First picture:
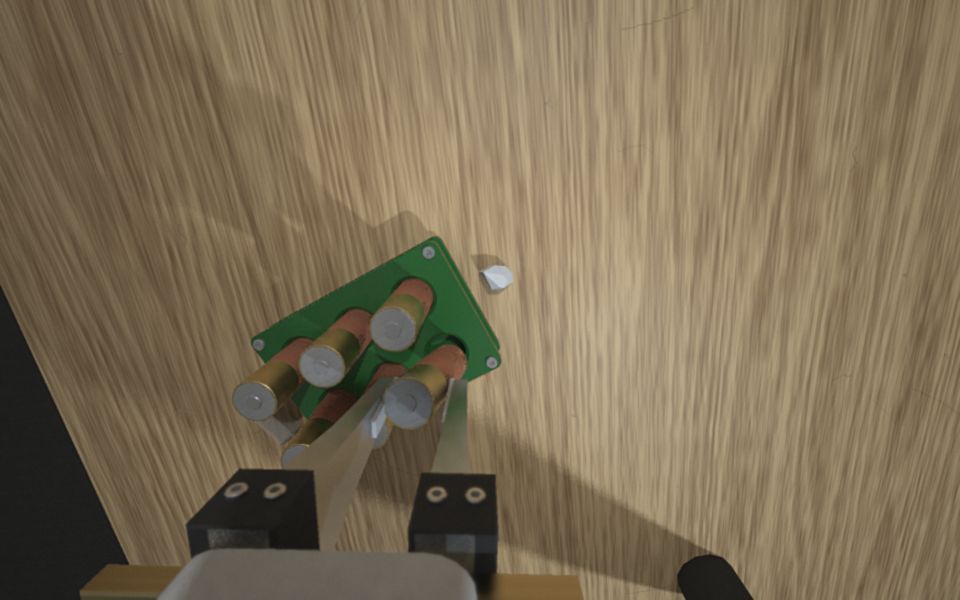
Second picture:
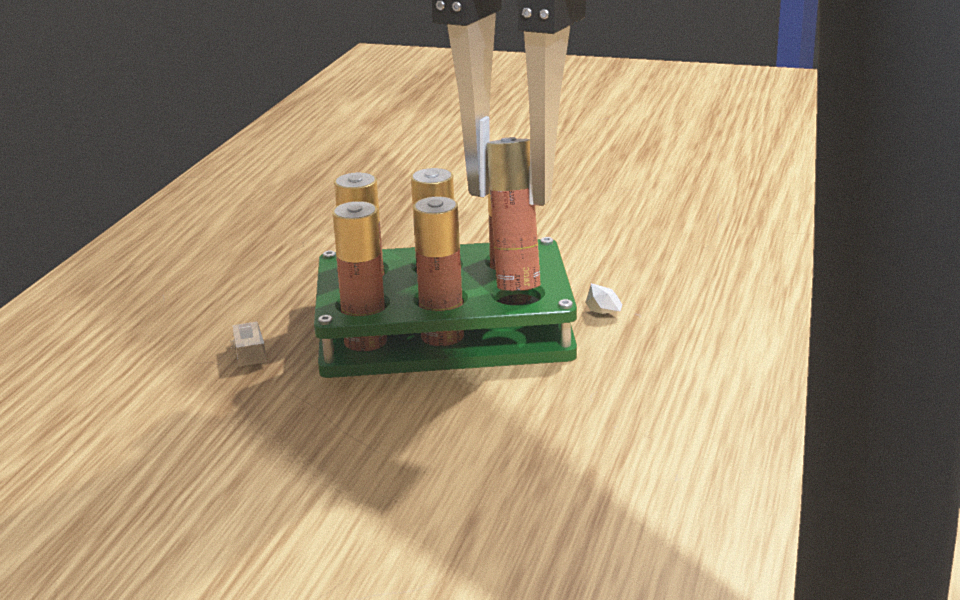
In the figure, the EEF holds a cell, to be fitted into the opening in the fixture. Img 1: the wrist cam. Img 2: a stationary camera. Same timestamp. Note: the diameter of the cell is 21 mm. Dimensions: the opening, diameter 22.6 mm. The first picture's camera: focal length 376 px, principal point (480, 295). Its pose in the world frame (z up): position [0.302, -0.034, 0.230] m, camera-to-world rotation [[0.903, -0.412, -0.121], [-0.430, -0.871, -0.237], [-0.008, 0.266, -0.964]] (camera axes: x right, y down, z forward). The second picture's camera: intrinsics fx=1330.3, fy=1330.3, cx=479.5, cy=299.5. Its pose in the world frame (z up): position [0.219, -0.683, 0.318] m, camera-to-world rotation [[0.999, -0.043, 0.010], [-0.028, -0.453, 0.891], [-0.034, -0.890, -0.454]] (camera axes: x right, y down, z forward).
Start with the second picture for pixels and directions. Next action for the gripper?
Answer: Tilt the cell's back end 3 degrees right and 15 degrees towards the camera, pivoting on its tip. Shift the cell 3.6 mm away from the camera. Then push it straight in.
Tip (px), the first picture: (448, 362)
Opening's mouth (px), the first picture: (446, 353)
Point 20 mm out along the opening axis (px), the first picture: (442, 369)
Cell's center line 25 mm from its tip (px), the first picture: (437, 373)
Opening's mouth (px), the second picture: (517, 293)
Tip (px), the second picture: (518, 286)
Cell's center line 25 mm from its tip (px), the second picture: (515, 235)
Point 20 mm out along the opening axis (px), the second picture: (517, 255)
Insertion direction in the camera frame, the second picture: [0.03, 0.89, 0.45]
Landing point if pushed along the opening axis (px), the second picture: (519, 296)
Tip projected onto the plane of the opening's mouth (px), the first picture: (449, 358)
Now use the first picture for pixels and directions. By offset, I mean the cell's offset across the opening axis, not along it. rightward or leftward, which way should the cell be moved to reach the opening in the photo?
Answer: leftward
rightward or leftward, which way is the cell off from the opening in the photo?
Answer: rightward
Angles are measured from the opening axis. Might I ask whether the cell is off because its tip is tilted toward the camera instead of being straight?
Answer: No
